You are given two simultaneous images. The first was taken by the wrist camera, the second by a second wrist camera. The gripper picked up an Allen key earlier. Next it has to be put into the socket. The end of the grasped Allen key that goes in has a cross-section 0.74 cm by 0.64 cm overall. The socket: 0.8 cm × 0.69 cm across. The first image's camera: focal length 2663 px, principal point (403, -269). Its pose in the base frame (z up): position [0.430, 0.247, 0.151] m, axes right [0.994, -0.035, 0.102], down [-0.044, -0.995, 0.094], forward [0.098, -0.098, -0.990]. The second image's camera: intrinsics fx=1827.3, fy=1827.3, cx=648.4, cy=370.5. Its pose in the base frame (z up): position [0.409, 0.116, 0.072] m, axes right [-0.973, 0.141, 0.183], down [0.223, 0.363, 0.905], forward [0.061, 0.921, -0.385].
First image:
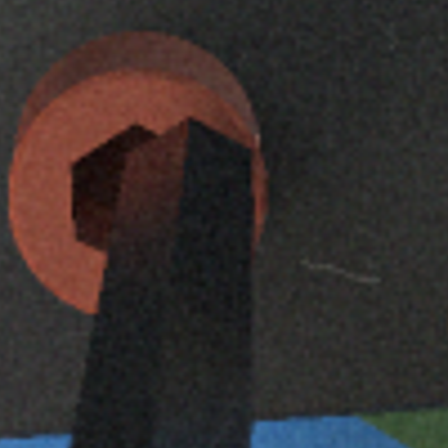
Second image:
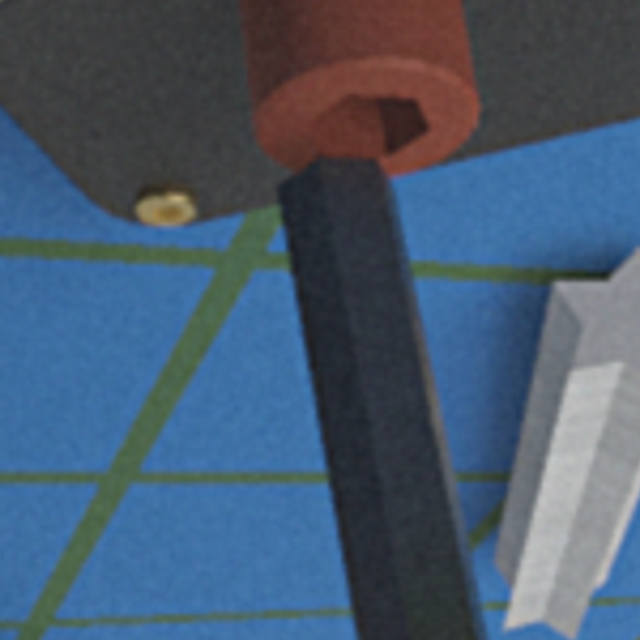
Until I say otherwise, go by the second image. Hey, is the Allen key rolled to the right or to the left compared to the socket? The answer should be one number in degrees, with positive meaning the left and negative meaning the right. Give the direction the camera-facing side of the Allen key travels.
-1
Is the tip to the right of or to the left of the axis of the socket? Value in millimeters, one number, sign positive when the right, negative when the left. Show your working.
Tip at (334, 181), socket at (368, 127)
Gap along the axis ≈ 2.4 mm
Pushed straight in, it lands at (330, 147)
Its miss has a component of 40.8 px to the left
Scale that way ≈ 16.68 px/mm
Offset = 40.8 / 16.68 = 2.4 mm
=> -2.4
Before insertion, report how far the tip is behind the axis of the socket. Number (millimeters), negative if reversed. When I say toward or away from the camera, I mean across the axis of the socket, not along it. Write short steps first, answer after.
The second image: tip at (334, 181), socket at (368, 127)
The first image: tip at (191, 184), socket at (138, 197)
Let g be the gap along the axis, d the offset away from the second image's camera, and s the offset to the right in the second image
s ≈ -2.4 mm
In the second image it looks 2.9 mm out along the axis: 0.85 g + 0.52 d + 0.01 s = 2.9
In the first image it looks -0.6 mm out along the axis: 0.26 g - 0.95 d - 0.18 s = -0.6
Solving: g = 2.4 mm, d = 1.7 mm
=> 1.7
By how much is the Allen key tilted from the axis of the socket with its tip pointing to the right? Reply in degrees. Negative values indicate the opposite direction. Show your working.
Tip at (334, 181)
20 mm back along its center line: (393, 484)
If it were straight, that would be at (376, 489)
The difference has a component of 17.7 px to the right
At about 18.0 px/mm, that's 17.7 / 18.0 = 1.0 mm
Its tail end leans asin(1.0 / 20) = 3° that way, so its tip points to the left
=> -3
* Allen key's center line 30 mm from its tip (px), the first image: (171, 382)
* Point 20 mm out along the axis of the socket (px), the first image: (139, 316)
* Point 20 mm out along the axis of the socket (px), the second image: (412, 432)
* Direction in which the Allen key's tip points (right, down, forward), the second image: [-0.23, -0.89, 0.39]
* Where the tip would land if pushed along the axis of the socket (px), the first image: (190, 172)
